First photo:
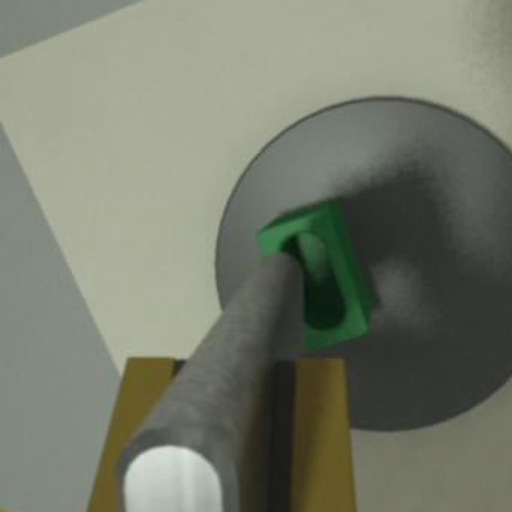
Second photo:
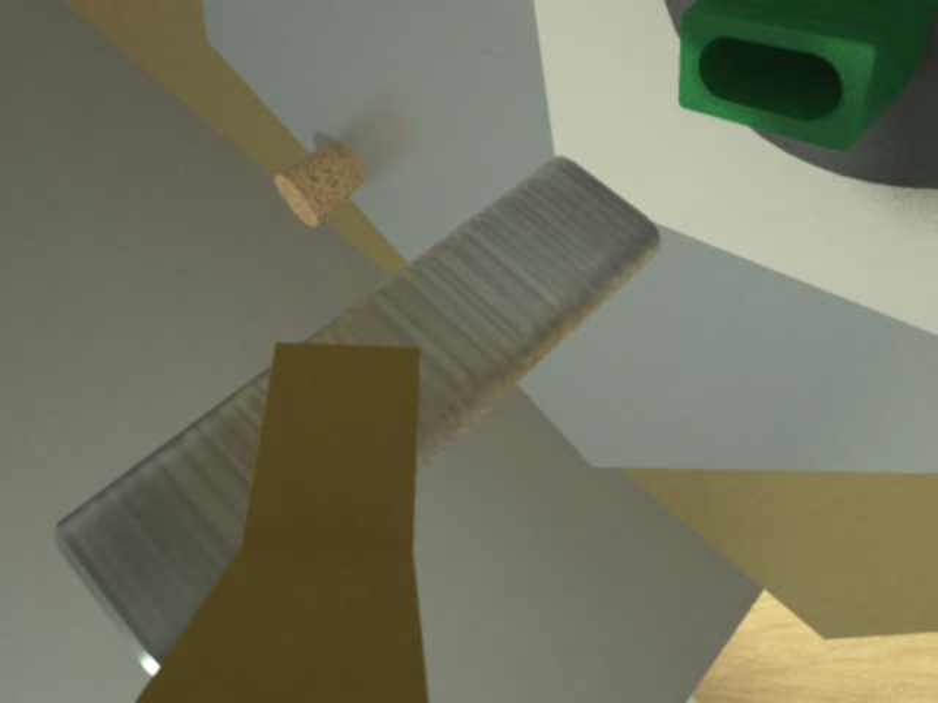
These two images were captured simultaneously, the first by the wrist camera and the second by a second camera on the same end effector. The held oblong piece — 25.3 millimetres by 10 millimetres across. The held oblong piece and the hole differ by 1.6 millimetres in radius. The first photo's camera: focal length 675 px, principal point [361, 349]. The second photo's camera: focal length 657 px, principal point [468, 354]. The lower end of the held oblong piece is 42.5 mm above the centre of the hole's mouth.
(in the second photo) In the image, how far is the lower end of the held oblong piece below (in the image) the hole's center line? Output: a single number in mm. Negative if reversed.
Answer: -3.8
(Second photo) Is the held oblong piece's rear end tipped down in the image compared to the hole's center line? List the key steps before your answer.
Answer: Tip at [605, 204]
50 mm back along its center line: [387, 383]
If it were straight, that would be at [397, 402]
The difference has a component of 19.9 px up in the image
At about 6.91 px/mm, that's 19.9 / 6.91 = 2.9 mm
Its rear end leans asin(2.9 / 50) = 3° that way, so its tip points down in the image
Answer: No
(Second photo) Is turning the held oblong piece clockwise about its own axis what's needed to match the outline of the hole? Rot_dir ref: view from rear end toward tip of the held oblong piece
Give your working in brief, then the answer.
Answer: Across its tip, its midline runs from [556, 167] to [656, 244]
Matched to the hole, that would run from [554, 184] to [661, 227]
So it's rolled about 19° clockwise
Answer: No
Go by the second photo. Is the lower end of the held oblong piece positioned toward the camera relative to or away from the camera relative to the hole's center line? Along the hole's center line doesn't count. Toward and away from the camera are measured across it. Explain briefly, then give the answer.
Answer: The second photo: tip at [605, 204], hole at [762, 81]
The first photo: tip at [280, 309], hole at [312, 284]
Let g be the gap along the axis, d the offset away from the second photo's camera, and s the offset downward in the second photo
s ≈ -3.8 mm
In the second photo it looks 29.1 mm out along the axis: 0.64 g + 0.77 d + 0.02 s = 29.1
In the first photo it looks -3.4 mm across the axis (right is positive): -0.98 d + 0.21 s = -3.4
Solving: g = 42.4 mm, d = 2.7 mm
Answer: Away
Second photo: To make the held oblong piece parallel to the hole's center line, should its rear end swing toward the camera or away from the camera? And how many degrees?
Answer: 4 degrees away
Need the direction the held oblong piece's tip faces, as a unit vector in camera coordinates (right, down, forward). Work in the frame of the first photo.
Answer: [-0.02, -0.29, 0.96]
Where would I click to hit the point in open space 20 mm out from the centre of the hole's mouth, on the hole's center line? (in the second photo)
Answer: [702, 140]
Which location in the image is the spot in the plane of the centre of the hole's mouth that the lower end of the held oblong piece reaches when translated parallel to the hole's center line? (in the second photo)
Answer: [739, 76]
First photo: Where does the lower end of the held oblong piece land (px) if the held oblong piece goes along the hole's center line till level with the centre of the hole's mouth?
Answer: [307, 268]
